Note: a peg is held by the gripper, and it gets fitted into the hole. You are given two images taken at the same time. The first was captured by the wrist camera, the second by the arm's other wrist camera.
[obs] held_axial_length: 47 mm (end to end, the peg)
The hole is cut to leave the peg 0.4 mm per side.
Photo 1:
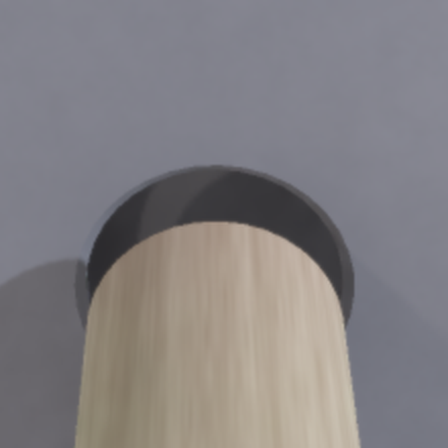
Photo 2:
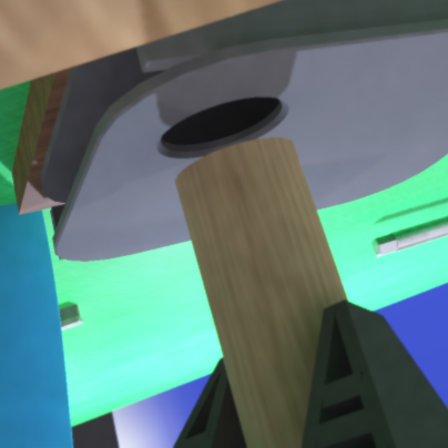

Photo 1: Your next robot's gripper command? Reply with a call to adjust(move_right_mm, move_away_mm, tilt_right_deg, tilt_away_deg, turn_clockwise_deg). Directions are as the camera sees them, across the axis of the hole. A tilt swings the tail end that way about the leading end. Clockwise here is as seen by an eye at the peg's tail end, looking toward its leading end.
adjust(0.0, 0.1, 0, 0, 0)
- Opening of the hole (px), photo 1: [214, 289]
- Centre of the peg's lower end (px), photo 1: [215, 334]
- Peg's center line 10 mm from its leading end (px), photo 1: [216, 423]
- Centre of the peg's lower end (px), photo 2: [235, 164]
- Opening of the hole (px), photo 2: [224, 129]
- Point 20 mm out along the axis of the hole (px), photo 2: [264, 258]
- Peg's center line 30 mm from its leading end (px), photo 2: [301, 375]
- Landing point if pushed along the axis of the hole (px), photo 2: [224, 129]
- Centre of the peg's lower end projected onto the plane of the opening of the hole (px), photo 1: [214, 288]

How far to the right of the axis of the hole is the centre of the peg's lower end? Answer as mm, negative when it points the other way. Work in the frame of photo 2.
0.1

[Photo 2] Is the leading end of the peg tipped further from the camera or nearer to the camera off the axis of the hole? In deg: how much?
Nearer, 0.1 degrees
